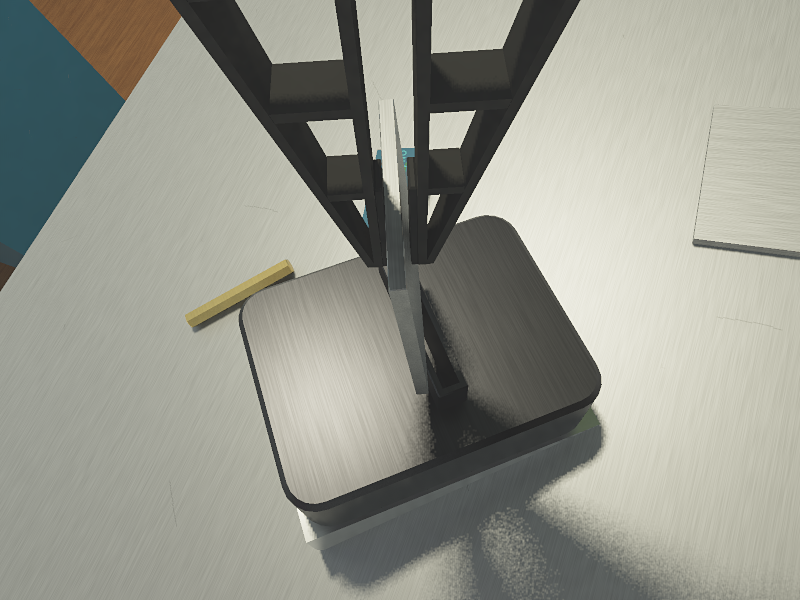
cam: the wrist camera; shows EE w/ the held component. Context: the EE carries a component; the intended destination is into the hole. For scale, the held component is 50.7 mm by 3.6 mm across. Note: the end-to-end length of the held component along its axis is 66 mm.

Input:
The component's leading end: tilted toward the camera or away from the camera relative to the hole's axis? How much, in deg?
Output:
2.6 deg away
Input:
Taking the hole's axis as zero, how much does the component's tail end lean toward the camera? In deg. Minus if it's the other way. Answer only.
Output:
2.6
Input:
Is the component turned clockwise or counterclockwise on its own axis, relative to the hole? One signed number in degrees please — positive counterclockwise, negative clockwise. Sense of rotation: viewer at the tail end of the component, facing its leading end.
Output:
-17.6
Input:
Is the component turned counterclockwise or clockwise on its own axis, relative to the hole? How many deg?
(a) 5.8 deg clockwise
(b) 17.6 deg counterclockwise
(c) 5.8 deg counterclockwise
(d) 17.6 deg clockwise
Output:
d
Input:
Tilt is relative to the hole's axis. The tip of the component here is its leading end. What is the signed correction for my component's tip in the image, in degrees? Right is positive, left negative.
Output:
-3.3°
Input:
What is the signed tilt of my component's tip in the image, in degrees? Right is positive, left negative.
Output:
3.3°
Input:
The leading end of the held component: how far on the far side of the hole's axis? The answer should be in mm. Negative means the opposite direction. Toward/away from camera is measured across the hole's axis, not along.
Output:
-2.8
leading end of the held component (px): (416,316)
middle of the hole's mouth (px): (419,314)
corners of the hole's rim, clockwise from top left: (383,254), (398,248), (459,382), (442,388)
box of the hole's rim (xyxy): [383, 248, 459, 388]
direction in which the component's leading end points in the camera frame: [0.11, 0.45, 0.89]
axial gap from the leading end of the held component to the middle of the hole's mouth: 3.6 mm
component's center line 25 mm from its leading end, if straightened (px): (414,274)
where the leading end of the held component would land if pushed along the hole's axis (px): (416,321)
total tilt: 4.2 deg
